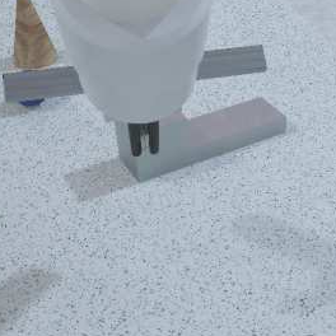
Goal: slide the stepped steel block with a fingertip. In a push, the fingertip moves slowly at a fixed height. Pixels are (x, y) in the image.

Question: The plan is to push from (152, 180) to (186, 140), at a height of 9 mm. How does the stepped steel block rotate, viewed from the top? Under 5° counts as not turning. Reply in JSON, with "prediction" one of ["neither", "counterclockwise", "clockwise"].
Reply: {"prediction": "clockwise"}
